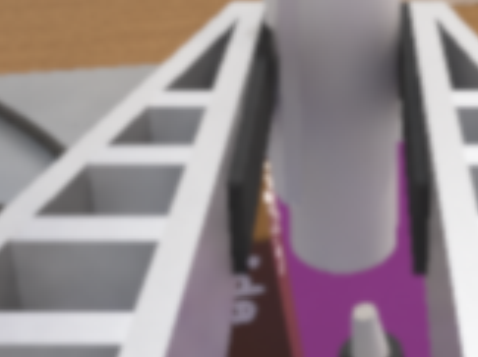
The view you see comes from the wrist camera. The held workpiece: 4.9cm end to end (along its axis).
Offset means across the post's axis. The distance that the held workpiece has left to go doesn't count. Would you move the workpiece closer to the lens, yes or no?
Yes
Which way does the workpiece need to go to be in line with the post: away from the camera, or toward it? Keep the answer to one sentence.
It needs to go toward the camera.
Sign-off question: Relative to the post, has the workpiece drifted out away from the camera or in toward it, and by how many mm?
Out away from the camera, 1.2 mm
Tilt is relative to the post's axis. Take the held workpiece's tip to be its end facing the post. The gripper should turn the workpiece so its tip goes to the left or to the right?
So the tip goes to the right.
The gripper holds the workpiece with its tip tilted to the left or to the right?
The tip is tilted to the left.
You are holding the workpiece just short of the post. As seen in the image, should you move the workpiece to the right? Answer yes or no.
Yes
